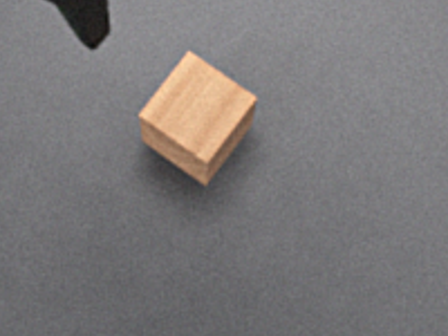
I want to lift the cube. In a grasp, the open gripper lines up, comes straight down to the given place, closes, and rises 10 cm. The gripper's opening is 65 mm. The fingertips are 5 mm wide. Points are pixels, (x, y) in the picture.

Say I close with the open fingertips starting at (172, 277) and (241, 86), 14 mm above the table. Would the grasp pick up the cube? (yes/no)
no
